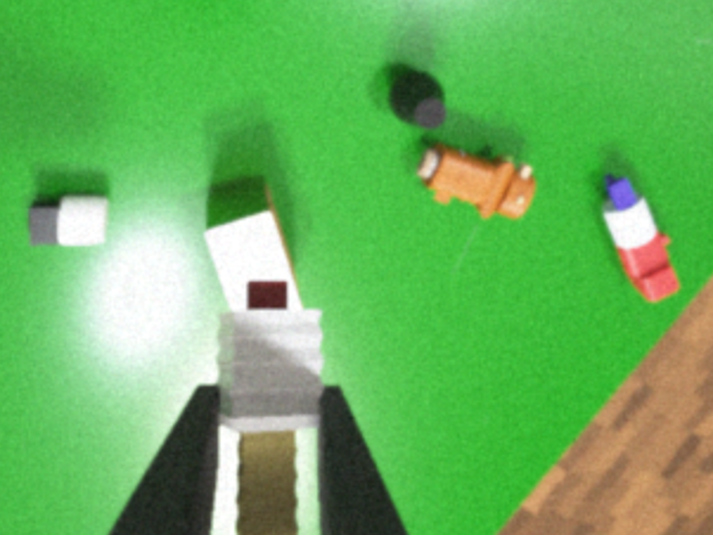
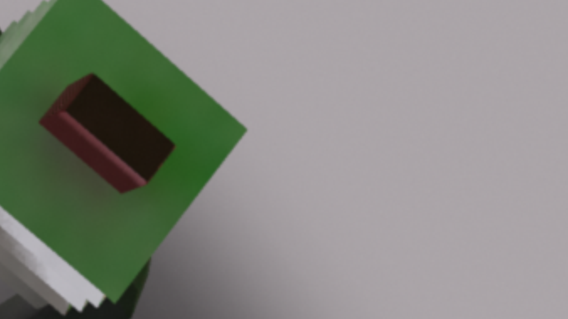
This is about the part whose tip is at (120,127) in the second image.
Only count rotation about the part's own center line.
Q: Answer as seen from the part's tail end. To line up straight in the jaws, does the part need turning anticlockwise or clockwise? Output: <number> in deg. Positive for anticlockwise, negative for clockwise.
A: +16
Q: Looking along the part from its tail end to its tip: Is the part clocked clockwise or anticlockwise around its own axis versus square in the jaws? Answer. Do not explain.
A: Clockwise
